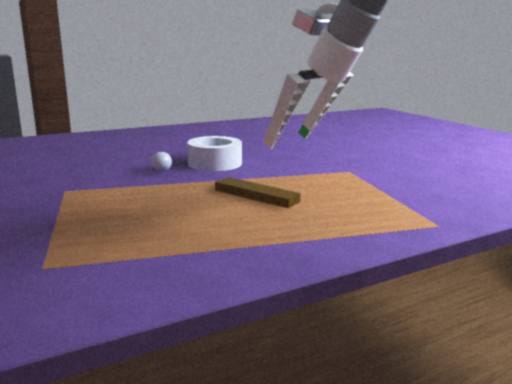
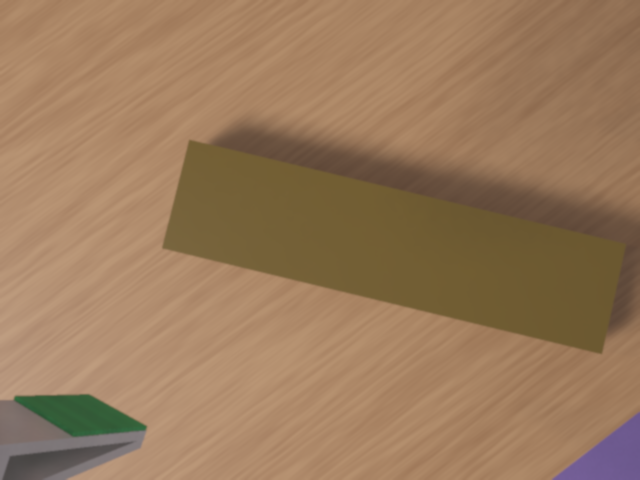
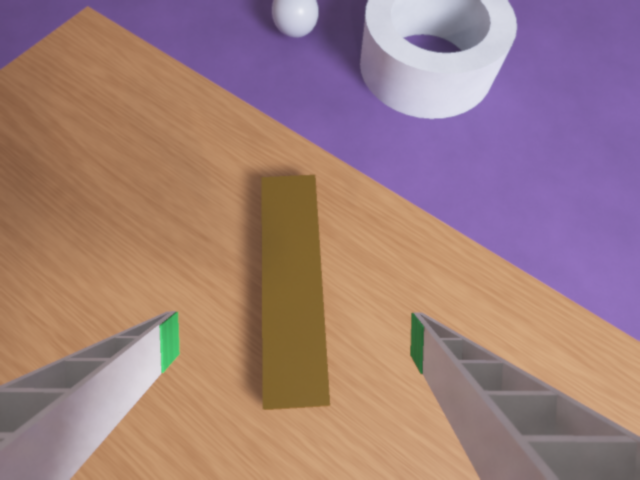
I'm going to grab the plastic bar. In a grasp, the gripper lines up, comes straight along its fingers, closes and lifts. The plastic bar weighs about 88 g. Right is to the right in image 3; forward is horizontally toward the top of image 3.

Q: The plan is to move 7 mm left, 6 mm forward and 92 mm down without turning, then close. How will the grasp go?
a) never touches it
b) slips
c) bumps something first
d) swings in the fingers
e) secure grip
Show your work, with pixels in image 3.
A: Open fingertips: (216, 353) and (368, 354)
Their height above the table: 14 mm
Way in: clear.
The fingers overlap it by 8 mm from their tips.
Width at the pads: 38 mm
Once gripped, the pads press on it head-on.
Weight: about 88 g
Center of mass: (292, 282)
The pads can hold that.
Answer: e

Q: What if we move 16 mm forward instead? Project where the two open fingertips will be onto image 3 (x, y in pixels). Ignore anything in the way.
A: (184, 293) and (407, 294)

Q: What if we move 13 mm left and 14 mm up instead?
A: (131, 325) and (382, 326)

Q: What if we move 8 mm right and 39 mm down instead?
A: (220, 348) and (410, 349)

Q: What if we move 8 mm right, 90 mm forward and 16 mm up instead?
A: (212, 123) and (417, 124)
